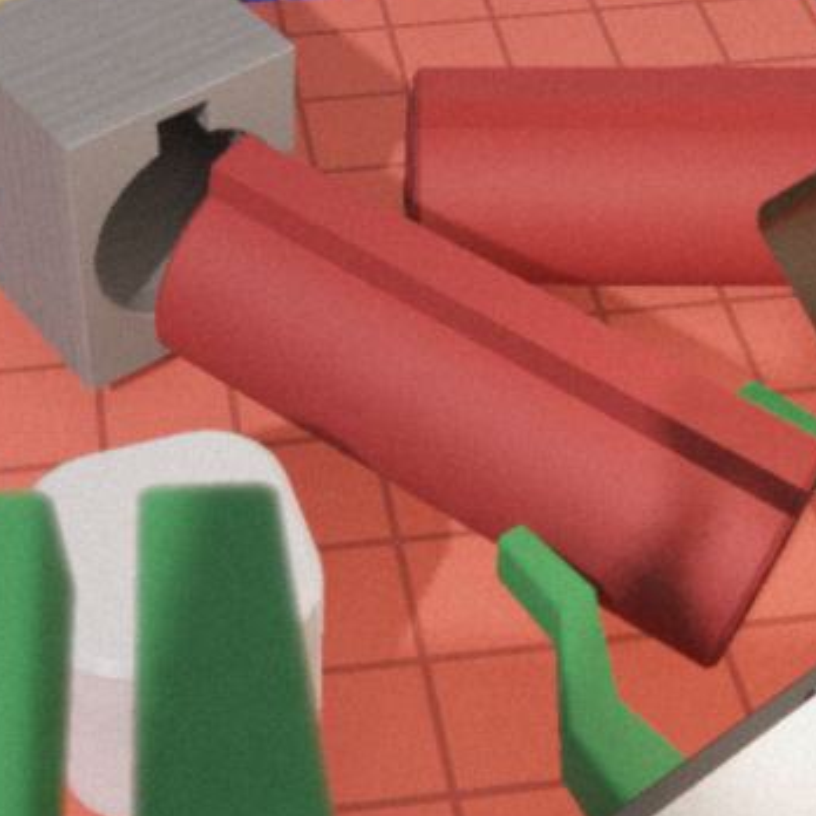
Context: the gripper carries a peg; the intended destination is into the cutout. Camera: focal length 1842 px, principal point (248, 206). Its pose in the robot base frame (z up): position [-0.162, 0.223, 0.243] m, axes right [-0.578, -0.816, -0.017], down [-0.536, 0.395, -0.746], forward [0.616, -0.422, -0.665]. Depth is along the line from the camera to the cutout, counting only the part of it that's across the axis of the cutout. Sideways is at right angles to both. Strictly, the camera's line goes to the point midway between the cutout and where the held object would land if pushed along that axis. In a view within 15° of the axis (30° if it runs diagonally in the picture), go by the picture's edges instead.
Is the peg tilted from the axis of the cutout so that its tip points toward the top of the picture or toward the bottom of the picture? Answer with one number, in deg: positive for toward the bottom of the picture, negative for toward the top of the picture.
14
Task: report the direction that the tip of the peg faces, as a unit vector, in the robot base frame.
[0.93, 0.35, 0.12]
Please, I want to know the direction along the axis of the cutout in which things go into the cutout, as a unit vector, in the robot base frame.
[1.00, 0.00, 0.00]
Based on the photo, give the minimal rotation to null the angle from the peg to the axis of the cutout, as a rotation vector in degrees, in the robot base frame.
[0, 7, -20]
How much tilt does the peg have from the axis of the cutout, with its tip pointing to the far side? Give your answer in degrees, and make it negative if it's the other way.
-17
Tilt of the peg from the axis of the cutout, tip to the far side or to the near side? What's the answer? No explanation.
Near side
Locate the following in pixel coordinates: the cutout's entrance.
(190, 225)
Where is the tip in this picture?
(215, 250)
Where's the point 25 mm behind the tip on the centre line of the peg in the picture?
(333, 316)
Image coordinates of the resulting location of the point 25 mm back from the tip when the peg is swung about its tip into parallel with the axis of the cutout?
(299, 331)
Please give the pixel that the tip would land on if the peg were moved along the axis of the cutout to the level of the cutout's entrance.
(190, 225)
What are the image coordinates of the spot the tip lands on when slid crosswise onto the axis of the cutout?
(215, 250)
